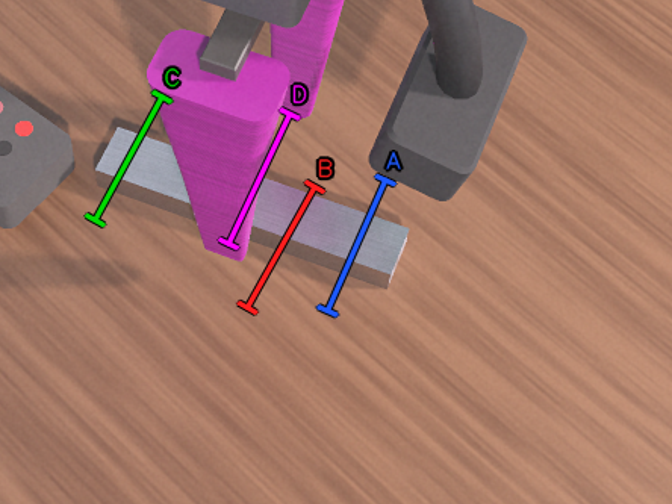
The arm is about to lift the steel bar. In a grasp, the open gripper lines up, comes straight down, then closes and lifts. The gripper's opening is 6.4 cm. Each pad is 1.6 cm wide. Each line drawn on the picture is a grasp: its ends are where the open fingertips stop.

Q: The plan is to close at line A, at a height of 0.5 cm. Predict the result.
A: It's held firmly, and lifts cleanly.
